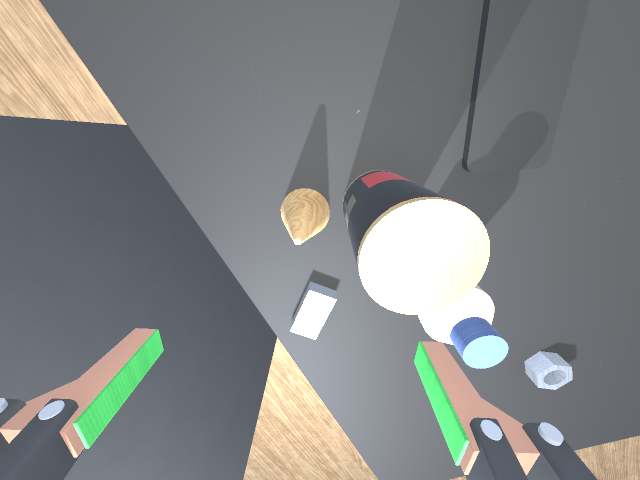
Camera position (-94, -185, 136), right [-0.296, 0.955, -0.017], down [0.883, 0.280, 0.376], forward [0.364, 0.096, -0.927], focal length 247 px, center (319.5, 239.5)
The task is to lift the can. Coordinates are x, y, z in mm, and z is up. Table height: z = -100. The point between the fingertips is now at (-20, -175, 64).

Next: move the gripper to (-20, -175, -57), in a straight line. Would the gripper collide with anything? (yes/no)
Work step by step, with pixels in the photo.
Path of the gripper's tip: (288, 345) to (308, 234)
Height above the table: 164 mm to 43 mm
After 43 mm, a finger hits the can at (392, 281).
Answer: yes

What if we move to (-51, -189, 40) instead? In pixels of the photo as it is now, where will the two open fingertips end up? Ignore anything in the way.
(168, 235) and (400, 246)

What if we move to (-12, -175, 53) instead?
(175, 334) and (399, 345)

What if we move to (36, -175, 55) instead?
(164, 410) and (361, 419)

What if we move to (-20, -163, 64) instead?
(194, 347) and (446, 359)

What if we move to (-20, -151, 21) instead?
(253, 293) and (430, 301)

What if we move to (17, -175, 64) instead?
(156, 402) and (379, 412)

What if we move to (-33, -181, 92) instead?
(72, 382) and (456, 399)

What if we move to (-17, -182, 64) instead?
(144, 341) and (397, 353)
